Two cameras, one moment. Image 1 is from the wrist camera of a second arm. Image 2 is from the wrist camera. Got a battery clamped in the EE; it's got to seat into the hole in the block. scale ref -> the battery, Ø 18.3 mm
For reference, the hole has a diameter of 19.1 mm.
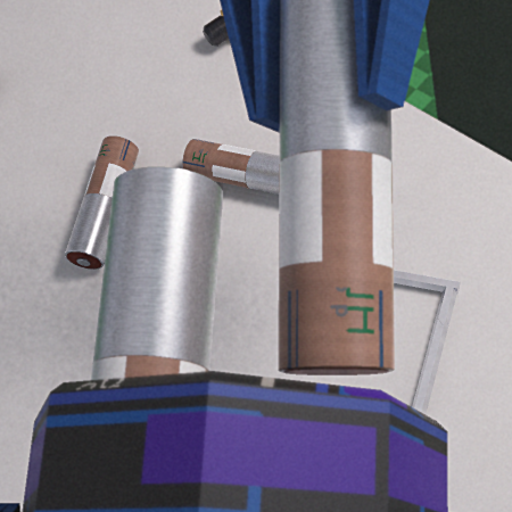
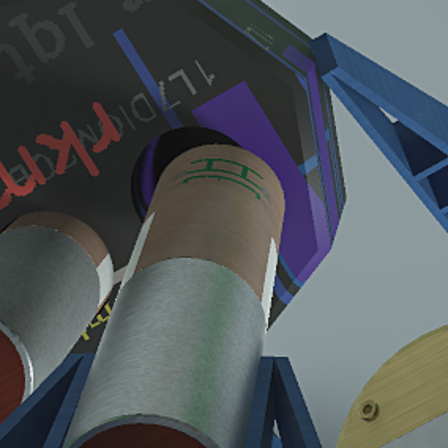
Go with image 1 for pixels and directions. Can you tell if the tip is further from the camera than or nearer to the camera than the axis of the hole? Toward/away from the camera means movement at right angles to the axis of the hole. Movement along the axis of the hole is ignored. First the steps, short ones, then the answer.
Image 1: tip at [336, 372], hole at [310, 411]
Image 2: tip at [220, 202], hole at [195, 190]
Let g be the gap along the axis, d the offset away from image 1's camera, and s the offset to the right in image 1
s ≈ 3.8 mm
In image 1 it looks 6.1 mm out along the axis: 0.98 g - 0.19 d = 6.1
In image 2 it looks 3.9 mm across the axis (right is positive): -0.93 d + 0.37 s = 3.9
Solving: g = 5.7 mm, d = -2.7 mm
Final answer: nearer

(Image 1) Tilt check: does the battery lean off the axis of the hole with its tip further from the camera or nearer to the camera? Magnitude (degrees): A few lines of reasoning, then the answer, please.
Tip at [336, 372]
50 mm back along its center line: [335, 68]
If it were straight, that would be at [346, 89]
The difference has a component of 25.0 px nearer to the camera
At about 3.0 px/mm, that's 25.0 / 3.0 = 8.3 mm
Its rear end leans asin(8.3 / 50) = 10° that way, so its tip points further from the camera
Final answer: further, 10 degrees

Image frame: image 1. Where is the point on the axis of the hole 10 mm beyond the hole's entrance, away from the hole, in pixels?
[313, 349]

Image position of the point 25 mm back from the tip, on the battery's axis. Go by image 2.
[197, 290]

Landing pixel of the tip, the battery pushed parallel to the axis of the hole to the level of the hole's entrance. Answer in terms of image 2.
[227, 191]

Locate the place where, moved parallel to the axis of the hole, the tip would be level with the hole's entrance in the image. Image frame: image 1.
[335, 408]
